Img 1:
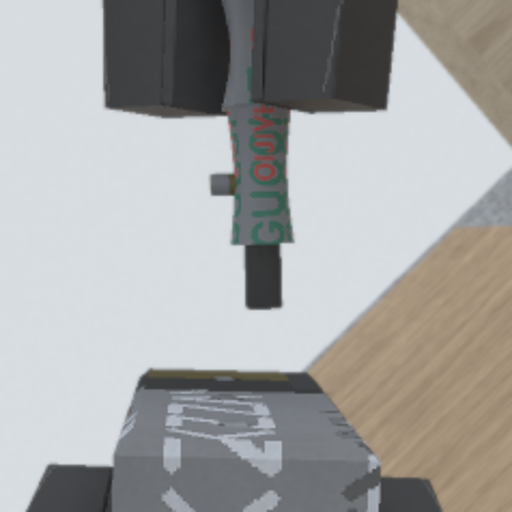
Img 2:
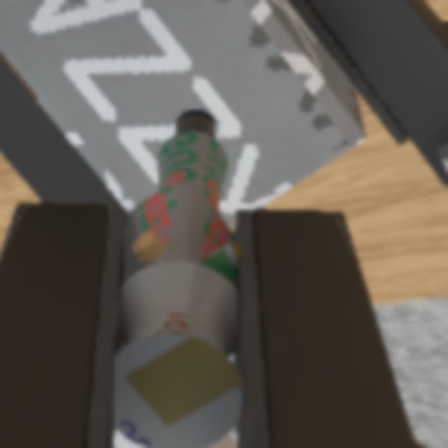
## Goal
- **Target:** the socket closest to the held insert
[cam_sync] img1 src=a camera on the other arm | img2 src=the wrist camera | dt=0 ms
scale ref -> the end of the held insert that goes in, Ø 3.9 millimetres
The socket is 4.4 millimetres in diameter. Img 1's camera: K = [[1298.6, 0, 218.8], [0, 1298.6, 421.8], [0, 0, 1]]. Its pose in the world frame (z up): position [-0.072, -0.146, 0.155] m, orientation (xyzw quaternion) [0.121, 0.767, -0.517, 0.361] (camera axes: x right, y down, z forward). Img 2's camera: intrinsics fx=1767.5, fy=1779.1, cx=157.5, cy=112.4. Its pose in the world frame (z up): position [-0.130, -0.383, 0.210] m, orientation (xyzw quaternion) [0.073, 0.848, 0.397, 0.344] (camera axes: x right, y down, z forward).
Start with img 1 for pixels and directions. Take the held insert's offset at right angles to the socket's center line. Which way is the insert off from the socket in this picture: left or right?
right
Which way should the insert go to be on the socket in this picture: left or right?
left
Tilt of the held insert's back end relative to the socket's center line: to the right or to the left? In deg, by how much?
left, 3°
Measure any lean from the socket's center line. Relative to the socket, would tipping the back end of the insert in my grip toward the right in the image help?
Yes
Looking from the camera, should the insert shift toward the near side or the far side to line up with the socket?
Near side
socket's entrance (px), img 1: (235, 423)
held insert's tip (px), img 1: (264, 308)
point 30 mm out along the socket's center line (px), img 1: (244, 128)
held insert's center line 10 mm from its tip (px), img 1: (261, 212)
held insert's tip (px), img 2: (195, 131)
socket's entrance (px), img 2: (196, 129)
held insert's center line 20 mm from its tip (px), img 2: (186, 235)
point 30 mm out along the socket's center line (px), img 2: (197, 268)
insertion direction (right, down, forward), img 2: [0.02, -0.40, 0.92]
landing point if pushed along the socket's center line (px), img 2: (194, 83)
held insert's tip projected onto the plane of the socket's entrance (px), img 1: (260, 418)
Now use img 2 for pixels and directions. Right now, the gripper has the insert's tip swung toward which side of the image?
Right
